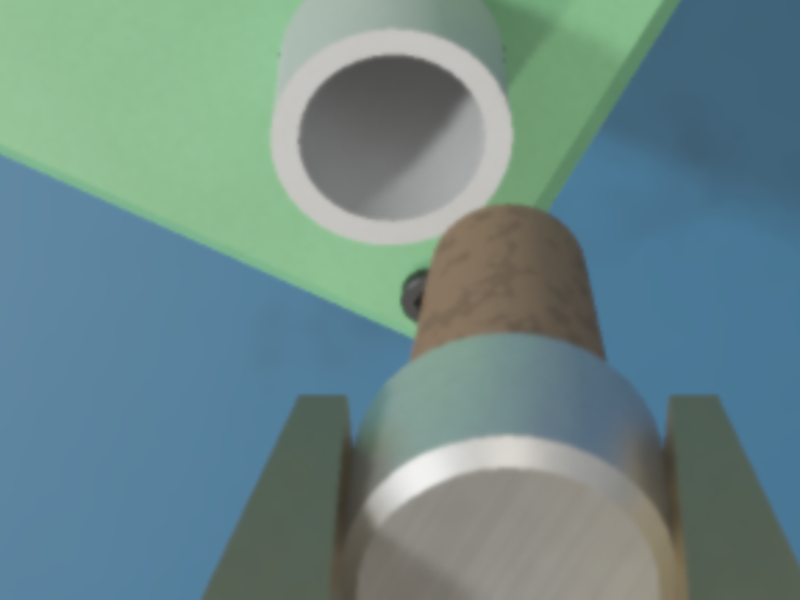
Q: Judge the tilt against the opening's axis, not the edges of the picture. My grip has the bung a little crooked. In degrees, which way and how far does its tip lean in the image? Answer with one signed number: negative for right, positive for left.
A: -3.2°
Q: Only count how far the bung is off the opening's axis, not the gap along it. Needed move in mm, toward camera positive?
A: 4.2 mm
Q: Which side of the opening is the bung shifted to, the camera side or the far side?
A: The far side, 4.2 mm.
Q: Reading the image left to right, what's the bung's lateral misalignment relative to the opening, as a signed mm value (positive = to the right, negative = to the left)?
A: +7.5 mm
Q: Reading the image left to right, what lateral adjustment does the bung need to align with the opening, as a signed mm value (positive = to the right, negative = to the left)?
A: -7.5 mm
